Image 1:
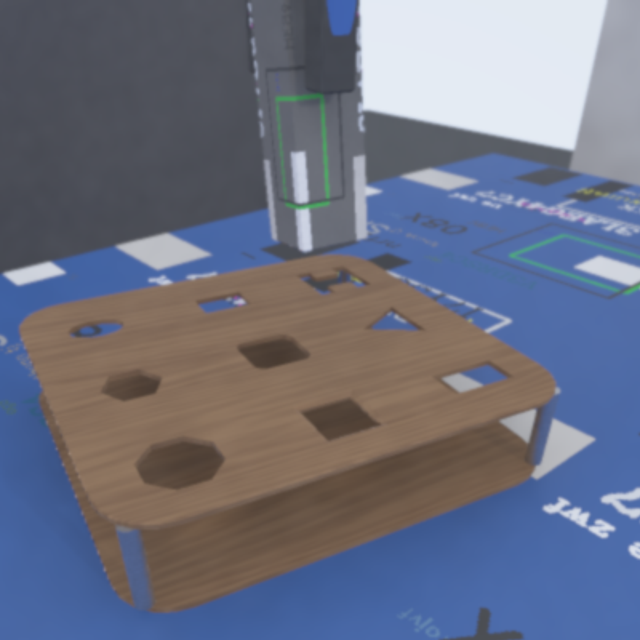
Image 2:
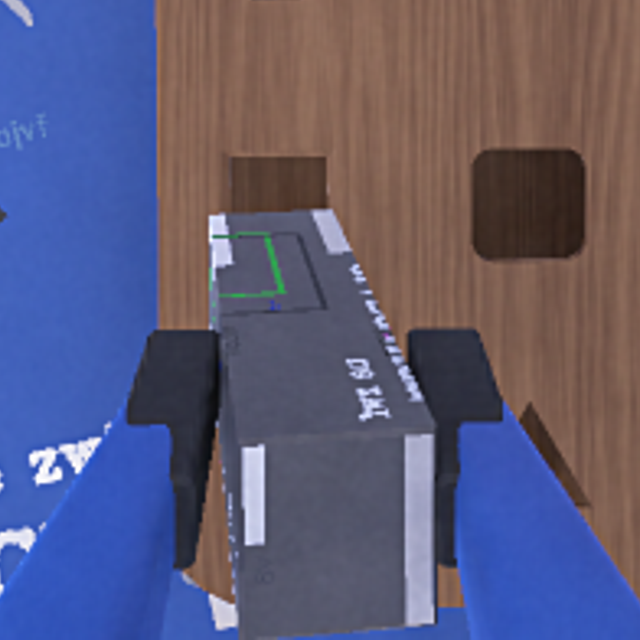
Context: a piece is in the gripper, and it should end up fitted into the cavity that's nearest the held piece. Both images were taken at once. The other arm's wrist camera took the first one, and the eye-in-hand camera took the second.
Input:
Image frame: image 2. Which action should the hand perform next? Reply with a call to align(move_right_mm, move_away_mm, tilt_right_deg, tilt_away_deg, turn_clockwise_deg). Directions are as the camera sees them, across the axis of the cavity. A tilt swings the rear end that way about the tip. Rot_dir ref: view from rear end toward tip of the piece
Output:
align(0.3, 6.5, -7, 2, 0)
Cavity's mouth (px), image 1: [339, 415]
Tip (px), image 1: [318, 239]
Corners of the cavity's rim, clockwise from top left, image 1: [298, 408], [350, 393], [382, 422], [328, 438]
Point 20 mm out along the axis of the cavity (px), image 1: [342, 344]
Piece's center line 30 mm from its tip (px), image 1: [307, 76]
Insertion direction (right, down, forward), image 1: [0.00, 0.79, 0.61]
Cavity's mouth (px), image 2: [278, 206]
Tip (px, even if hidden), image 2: [270, 273]
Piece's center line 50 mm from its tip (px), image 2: [328, 493]
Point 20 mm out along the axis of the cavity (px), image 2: [274, 251]
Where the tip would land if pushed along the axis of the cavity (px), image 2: [280, 166]
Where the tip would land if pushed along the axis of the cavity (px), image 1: [316, 420]
